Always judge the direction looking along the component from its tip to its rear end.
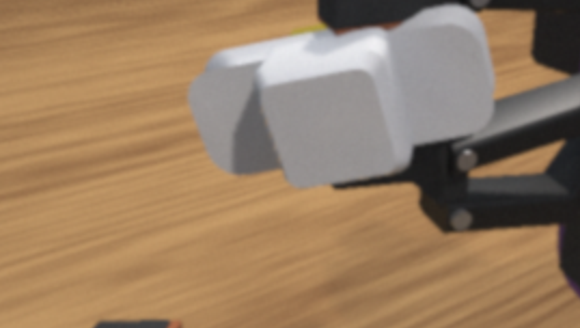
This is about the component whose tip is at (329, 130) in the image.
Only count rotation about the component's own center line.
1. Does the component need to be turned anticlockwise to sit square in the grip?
No
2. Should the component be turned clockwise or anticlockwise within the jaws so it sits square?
Clockwise
